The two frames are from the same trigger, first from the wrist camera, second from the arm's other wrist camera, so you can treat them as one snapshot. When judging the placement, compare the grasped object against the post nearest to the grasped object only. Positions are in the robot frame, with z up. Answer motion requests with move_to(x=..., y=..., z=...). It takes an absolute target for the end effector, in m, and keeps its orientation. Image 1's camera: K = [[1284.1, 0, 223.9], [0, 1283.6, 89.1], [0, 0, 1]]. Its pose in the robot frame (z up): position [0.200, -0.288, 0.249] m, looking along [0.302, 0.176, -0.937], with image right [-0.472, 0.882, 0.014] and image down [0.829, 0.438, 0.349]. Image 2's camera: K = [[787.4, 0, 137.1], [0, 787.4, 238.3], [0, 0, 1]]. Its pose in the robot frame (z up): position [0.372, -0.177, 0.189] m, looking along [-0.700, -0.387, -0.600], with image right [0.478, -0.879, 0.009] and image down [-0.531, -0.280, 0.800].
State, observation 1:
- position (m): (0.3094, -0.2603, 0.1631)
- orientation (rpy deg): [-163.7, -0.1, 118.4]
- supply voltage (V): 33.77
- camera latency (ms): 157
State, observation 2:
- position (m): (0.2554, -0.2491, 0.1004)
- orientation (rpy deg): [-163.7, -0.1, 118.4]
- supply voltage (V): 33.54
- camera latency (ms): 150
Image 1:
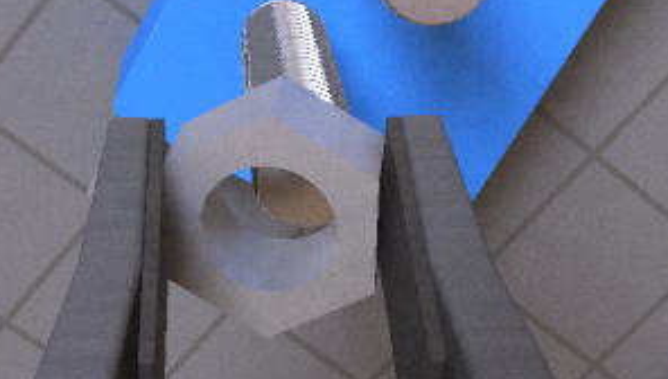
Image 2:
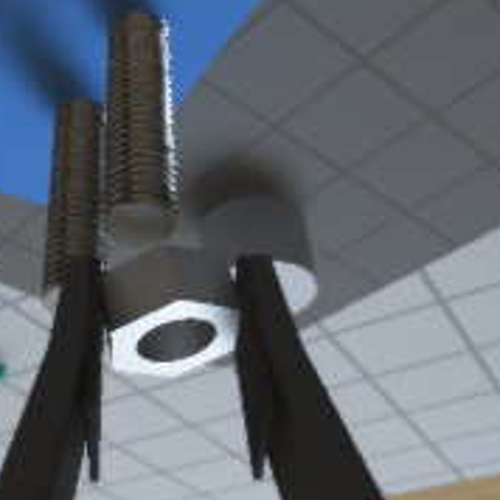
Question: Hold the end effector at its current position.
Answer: move_to(x=0.2554, y=-0.2491, z=0.1004)
